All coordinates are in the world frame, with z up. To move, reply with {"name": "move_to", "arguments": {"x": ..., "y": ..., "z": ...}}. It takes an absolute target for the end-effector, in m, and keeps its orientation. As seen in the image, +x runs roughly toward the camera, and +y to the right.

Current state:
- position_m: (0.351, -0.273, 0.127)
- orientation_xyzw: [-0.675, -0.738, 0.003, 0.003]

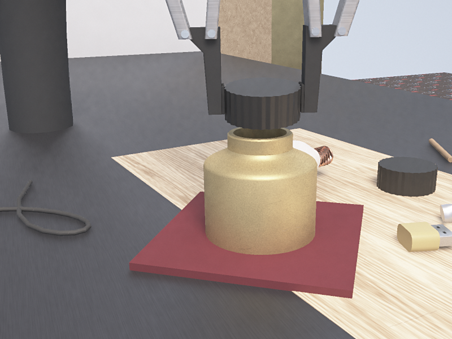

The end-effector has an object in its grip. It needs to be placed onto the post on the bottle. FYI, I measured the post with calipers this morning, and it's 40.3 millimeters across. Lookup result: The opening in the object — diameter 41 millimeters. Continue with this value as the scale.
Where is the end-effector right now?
(0.351, -0.273, 0.127)
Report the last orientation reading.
[-0.675, -0.738, 0.003, 0.003]
